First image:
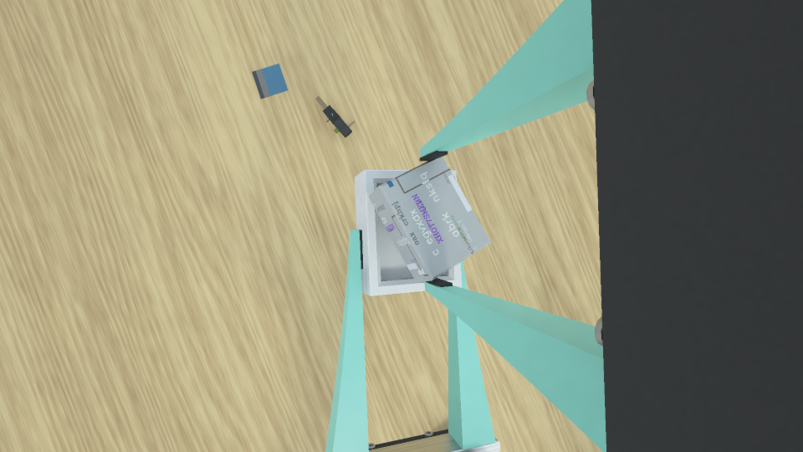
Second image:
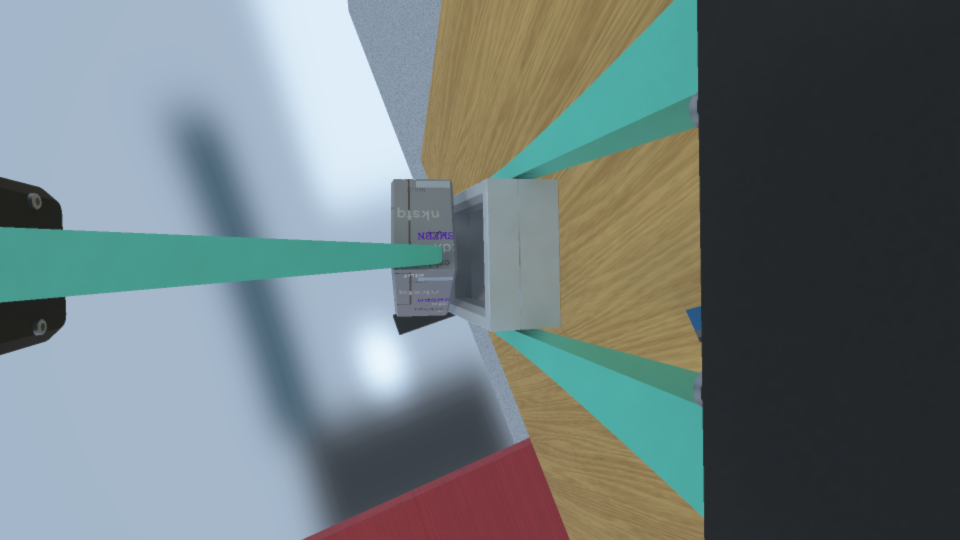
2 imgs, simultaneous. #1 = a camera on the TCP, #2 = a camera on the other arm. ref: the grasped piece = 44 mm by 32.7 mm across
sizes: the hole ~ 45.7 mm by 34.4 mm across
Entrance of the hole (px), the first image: (415, 230)
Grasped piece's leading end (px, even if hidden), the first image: (420, 223)
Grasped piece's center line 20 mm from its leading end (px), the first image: (437, 214)
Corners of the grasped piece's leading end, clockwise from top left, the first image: (370, 198), (424, 170), (467, 247), (416, 279)
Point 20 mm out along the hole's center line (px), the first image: (431, 229)
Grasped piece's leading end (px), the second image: (450, 252)
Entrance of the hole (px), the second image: (463, 255)
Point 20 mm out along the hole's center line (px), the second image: (407, 257)
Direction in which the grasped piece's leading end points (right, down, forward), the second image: [0.99, -0.02, 0.15]
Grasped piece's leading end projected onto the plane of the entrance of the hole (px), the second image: (461, 252)
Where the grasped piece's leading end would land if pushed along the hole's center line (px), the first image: (417, 223)
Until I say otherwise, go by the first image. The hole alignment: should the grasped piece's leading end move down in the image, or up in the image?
Down
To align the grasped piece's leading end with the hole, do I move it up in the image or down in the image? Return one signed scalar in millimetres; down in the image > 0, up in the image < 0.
3
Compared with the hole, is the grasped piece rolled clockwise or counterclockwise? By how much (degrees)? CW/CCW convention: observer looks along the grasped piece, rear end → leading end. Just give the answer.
Counterclockwise, 26°
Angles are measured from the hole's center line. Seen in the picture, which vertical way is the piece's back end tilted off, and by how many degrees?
Up, 8°
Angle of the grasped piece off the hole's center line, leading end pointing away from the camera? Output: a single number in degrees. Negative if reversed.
-1
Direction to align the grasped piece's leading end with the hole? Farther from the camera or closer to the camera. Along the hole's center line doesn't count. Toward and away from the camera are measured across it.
Closer
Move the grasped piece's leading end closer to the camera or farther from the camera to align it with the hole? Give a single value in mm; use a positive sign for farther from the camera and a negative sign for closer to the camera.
-1
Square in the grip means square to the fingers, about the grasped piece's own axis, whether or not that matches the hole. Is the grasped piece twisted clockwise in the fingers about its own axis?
No
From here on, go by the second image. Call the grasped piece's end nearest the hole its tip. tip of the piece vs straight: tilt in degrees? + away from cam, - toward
-8°
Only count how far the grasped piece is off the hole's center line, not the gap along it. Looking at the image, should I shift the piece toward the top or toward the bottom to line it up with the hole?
Shift it toward the bottom of the image.
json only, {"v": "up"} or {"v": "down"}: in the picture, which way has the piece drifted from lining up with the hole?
{"v": "up"}
